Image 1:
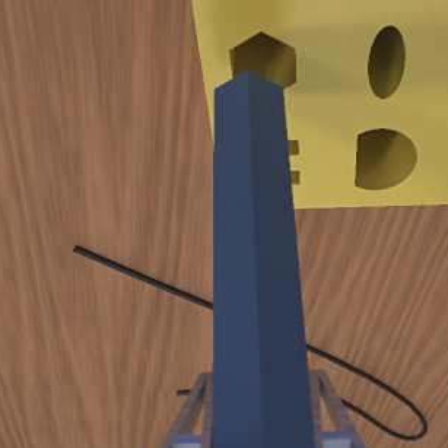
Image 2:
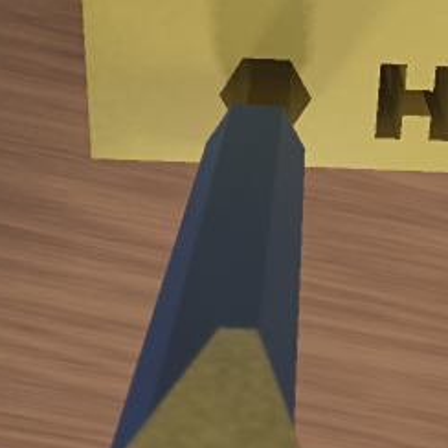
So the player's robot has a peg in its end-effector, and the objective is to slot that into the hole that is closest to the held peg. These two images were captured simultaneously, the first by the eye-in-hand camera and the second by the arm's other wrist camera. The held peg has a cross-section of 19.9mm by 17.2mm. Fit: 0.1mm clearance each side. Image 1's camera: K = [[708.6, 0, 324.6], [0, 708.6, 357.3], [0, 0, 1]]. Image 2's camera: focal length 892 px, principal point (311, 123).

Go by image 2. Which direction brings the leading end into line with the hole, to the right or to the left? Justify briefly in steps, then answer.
Leading end at (255, 145), hole at (265, 96)
Gap along the axis ≈ 17.9 mm
Pushed straight in, it lands at (260, 111)
Its miss has a component of 3.5 px to the left
Scale that way ≈ 4.6 px/mm
Offset = 3.5 / 4.6 = 0.8 mm
Answer: Right
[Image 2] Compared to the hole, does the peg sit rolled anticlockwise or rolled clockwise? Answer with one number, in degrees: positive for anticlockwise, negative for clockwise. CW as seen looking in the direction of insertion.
-1
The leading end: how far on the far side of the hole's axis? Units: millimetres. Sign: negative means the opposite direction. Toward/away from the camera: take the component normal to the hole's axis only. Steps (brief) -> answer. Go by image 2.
Image 2: leading end at (255, 145), hole at (265, 96)
Image 1: leading end at (249, 105), hole at (263, 66)
Let g be the gap along the axis, d the offset away from image 2's camera, and s the offset to the right in image 2
s ≈ -0.8 mm
In image 2 it looks 9.9 mm out along the axis: 0.37 g + 0.93 d = 9.9
In image 1 it looks 9.2 mm out along the axis: 0.55 g - 0.02 d + 0.83 s = 9.2
Solving: g = 18.1 mm, d = 3.5 mm
Answer: 3.5
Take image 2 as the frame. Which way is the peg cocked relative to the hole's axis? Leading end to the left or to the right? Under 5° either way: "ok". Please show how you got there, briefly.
Leading end at (255, 145)
50 mm back along its center line: (233, 275)
If it were straight, that would be at (237, 287)
The difference has a component of 5.9 px to the left
At about 6.76 px/mm, that's 5.9 / 6.76 = 0.9 mm
Its back end leans asin(0.9 / 50) = 1° that way, so its leading end points to the right
Answer: ok
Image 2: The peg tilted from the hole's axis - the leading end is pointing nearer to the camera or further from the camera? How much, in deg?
Further, 2°
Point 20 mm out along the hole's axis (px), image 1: (263, 113)
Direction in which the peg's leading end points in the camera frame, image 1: [-0.09, -0.82, 0.57]
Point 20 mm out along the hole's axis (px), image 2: (261, 134)
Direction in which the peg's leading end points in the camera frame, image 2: [0.01, -0.36, 0.93]
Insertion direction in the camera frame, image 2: [0.00, -0.40, 0.92]
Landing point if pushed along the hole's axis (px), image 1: (250, 63)
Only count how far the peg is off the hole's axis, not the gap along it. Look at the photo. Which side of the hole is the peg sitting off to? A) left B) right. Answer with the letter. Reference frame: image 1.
A
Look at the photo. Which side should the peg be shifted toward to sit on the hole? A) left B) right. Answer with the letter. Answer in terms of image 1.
B
